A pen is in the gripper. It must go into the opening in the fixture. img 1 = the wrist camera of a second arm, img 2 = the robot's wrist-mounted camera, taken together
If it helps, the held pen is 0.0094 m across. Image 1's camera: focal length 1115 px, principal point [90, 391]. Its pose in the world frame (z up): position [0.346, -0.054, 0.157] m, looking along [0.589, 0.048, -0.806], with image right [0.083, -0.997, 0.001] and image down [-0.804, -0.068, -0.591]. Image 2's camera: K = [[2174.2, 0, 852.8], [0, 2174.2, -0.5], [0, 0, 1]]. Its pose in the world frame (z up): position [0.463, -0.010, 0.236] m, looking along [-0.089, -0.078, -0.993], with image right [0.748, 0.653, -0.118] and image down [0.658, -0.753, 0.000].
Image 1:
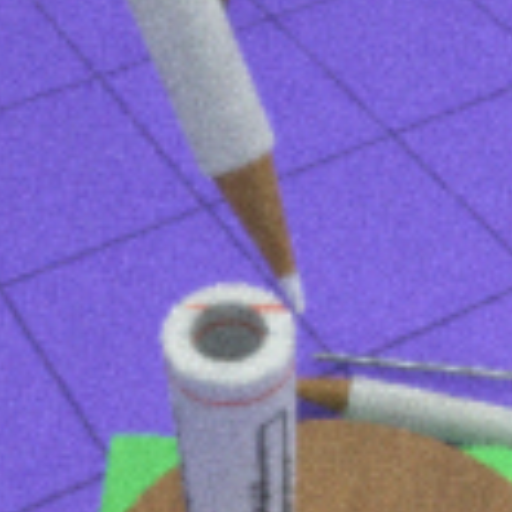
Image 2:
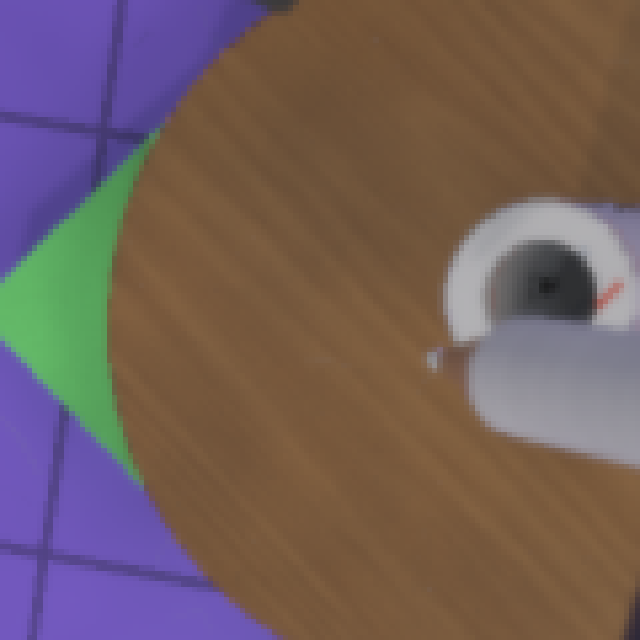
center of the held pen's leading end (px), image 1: [301, 310]
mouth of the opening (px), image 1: [228, 331]
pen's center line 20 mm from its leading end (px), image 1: [241, 166]
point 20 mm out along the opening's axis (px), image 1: [221, 223]
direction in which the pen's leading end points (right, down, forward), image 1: [0.42, 0.83, 0.37]
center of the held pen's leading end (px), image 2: [430, 358]
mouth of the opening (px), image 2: [540, 297]
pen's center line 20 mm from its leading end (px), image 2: [517, 374]
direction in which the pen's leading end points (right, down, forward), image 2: [-0.52, 0.07, 0.85]
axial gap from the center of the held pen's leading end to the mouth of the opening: 0.0073 m
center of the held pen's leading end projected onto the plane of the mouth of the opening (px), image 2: [447, 353]
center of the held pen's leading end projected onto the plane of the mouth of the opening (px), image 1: [300, 347]
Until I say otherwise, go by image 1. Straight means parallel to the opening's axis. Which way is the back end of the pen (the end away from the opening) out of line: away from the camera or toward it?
Away from the camera
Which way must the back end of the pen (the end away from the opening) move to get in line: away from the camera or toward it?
Toward it
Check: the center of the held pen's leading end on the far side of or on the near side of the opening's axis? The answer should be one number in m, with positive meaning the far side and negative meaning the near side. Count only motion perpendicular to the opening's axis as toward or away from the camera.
-0.0031
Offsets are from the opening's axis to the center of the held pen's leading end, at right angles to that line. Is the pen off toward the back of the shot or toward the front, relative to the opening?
Toward the front
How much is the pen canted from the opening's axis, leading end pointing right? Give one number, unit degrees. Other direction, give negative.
20
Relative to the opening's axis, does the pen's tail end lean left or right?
left
